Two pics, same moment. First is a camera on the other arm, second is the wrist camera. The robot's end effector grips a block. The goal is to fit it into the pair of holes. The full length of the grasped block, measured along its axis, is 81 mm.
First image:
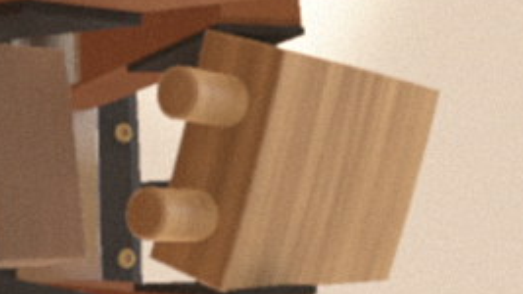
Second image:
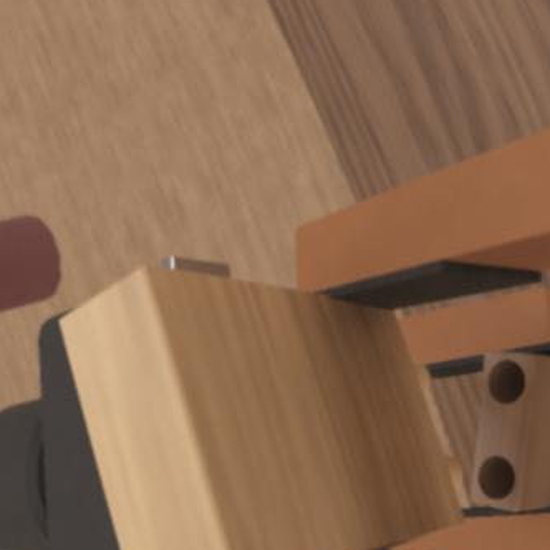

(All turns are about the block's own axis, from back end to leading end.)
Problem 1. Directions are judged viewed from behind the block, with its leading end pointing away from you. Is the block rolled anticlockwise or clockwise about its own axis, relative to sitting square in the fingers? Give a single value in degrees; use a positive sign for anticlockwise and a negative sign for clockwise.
+20
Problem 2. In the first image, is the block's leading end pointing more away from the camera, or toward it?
toward
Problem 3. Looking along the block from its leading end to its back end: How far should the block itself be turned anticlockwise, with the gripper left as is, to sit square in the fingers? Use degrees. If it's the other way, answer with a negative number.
+20
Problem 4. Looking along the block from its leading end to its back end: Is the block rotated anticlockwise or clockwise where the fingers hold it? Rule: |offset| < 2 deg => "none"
clockwise
